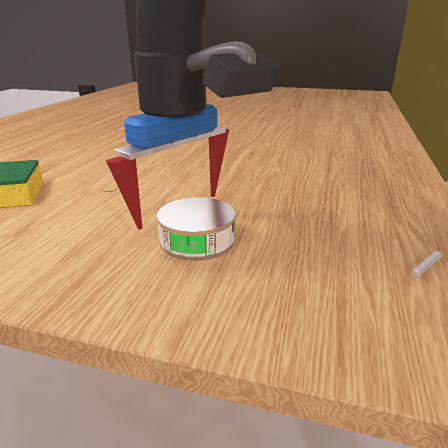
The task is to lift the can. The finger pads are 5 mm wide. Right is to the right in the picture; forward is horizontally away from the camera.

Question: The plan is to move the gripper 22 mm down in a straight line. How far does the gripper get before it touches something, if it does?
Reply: All the way
